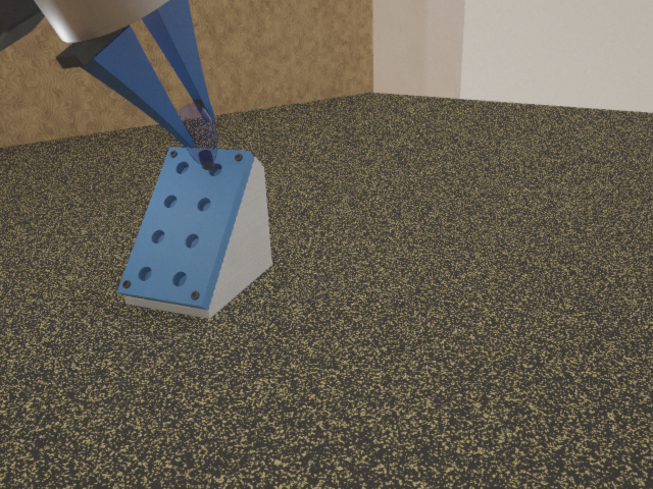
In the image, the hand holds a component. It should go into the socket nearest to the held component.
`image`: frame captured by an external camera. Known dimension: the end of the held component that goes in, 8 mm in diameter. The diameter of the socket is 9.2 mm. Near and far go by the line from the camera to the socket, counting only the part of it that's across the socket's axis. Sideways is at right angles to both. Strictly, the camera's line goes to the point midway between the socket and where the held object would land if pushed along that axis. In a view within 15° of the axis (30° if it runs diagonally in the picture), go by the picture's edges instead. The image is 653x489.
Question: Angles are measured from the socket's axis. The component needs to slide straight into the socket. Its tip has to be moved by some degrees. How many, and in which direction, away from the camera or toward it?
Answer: 3 degrees, away from the camera.

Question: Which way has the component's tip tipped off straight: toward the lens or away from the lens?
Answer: Toward the lens, by 3°.

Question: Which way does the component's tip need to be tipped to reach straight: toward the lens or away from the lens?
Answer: Away from the lens, by 3°.

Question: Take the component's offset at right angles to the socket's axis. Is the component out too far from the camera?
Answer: Yes

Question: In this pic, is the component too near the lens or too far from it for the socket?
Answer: Too far

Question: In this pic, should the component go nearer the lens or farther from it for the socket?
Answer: Nearer

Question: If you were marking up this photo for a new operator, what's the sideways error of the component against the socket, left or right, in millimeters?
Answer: Left, 1.4 mm

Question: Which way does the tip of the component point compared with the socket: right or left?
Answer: Left

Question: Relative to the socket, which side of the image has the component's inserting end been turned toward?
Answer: Left

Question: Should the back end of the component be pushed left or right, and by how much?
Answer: Left, 20°
